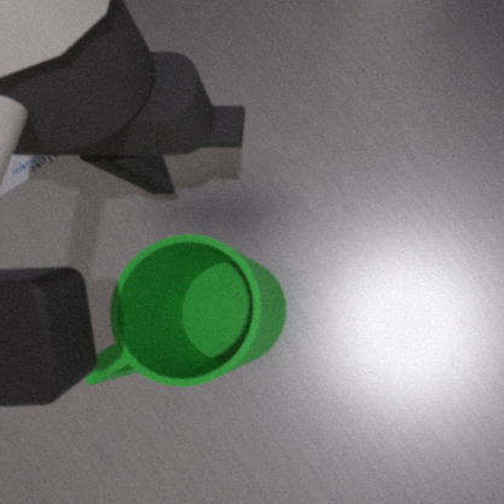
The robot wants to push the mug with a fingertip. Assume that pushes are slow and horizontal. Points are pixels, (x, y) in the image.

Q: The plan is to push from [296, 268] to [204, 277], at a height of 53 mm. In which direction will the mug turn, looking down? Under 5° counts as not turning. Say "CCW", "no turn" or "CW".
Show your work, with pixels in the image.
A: In the image, it goes mostly left.
The center of mass is at [206, 315]. Projected to the push's height, it's at [196, 315].
The push's line passes above the center of mass.
Pushing left, above the center of mass, turns it counterclockwise.
Answer: CCW
